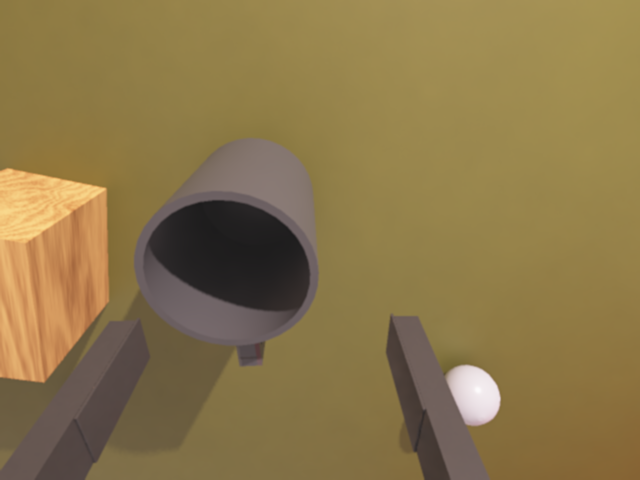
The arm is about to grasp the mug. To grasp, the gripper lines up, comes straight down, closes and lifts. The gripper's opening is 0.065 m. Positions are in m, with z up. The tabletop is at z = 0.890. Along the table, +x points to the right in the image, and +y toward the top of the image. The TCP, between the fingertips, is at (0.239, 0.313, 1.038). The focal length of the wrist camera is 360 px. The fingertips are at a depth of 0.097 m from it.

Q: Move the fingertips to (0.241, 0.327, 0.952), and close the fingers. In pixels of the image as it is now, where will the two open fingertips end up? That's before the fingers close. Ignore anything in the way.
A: (216, 186) and (356, 185)

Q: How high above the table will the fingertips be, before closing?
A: 0.062 m

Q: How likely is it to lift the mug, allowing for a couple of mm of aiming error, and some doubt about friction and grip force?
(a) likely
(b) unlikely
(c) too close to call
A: c

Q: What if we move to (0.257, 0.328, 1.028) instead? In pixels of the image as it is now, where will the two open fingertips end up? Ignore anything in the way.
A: (216, 268) and (450, 265)

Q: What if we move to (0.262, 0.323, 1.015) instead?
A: (242, 261) and (446, 259)

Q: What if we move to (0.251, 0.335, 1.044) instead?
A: (167, 282) and (452, 279)

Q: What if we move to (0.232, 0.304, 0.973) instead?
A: (191, 251) and (339, 249)

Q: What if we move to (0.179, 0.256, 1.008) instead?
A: (54, 399) and (216, 395)

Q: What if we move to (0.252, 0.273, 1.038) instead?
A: (217, 434) and (419, 428)

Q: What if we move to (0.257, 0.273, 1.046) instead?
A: (227, 460) and (443, 453)
